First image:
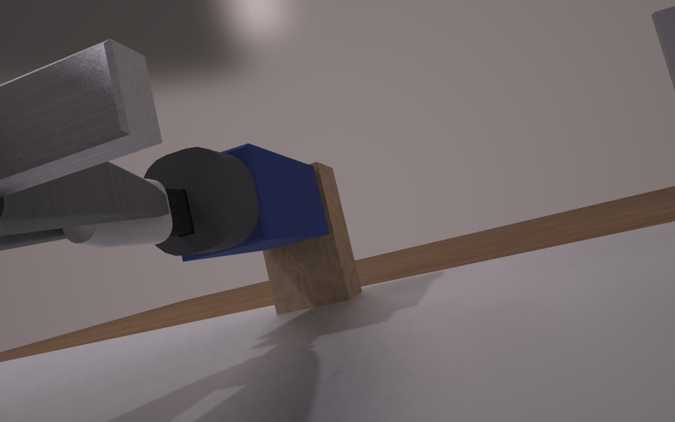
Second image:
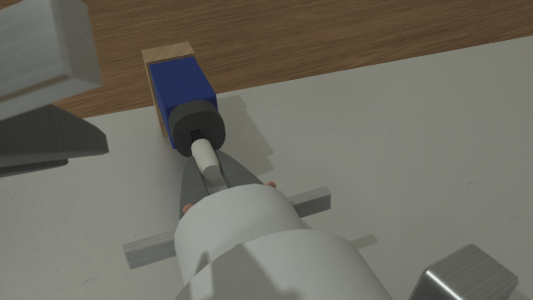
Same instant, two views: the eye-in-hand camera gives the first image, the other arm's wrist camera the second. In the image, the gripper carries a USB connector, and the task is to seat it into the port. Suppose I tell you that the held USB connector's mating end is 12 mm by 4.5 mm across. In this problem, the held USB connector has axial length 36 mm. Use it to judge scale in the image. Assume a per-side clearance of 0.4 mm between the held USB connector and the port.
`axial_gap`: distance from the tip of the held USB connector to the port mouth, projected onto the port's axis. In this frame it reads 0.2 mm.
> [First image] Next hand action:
It's lined up and straight, so slide it straight in.

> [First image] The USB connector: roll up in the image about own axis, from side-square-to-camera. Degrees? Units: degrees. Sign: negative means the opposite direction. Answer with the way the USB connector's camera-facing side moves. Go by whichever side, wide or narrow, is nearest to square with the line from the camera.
16
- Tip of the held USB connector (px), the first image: (181, 212)
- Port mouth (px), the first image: (182, 212)
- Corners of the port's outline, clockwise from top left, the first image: (169, 193), (185, 188), (194, 233), (178, 237)
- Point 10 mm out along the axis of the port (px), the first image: (159, 212)
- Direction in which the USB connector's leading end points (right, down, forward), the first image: [0.27, 0.02, 0.96]
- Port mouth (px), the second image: (196, 140)
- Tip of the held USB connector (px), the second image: (196, 140)
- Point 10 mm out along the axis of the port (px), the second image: (200, 149)
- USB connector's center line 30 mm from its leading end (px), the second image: (209, 169)
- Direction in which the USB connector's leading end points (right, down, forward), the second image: [-0.34, -0.52, 0.78]
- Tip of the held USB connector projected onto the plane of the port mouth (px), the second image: (196, 139)
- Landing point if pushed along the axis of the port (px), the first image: (181, 212)
